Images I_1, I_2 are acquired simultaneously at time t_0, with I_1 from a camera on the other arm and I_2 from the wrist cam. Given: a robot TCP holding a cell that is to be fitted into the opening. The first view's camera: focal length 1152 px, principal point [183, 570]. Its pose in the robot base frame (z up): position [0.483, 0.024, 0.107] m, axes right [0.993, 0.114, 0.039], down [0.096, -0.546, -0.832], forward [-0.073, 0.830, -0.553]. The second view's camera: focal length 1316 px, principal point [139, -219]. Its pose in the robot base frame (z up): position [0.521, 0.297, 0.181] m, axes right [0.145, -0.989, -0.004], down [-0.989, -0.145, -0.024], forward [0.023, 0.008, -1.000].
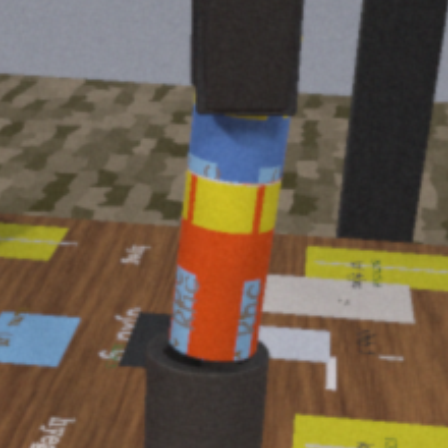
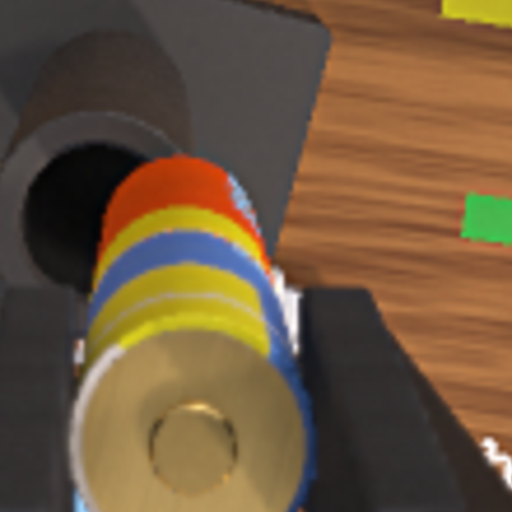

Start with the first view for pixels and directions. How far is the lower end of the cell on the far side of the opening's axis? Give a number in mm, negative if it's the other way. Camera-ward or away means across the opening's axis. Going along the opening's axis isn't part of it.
-11.7
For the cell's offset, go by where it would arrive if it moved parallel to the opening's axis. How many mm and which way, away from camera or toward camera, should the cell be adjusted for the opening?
11.7 mm away from the camera.
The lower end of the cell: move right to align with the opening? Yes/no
no
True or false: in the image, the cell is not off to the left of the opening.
True
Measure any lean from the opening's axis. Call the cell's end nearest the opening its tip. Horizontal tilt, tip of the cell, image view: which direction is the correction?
Right
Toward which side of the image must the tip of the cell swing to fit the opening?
Right
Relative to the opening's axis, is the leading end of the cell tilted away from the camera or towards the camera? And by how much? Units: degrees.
towards, 1°
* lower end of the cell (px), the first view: [212, 344]
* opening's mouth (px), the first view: [207, 349]
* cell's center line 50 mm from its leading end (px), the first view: [240, 127]
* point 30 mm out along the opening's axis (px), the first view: [214, 230]
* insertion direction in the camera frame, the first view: [-0.04, 0.83, 0.55]
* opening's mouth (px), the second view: [96, 222]
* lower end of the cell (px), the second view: [179, 234]
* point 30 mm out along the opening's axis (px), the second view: [86, 300]
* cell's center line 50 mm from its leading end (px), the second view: [187, 361]
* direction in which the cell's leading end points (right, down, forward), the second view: [0.02, 0.09, 1.00]
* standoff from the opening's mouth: 6.0 mm
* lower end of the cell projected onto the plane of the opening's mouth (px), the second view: [178, 220]
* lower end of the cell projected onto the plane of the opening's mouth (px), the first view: [211, 368]
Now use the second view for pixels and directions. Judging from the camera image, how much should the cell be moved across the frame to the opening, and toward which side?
11.7 mm toward the left
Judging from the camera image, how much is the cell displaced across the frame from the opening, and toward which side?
11.7 mm toward the right
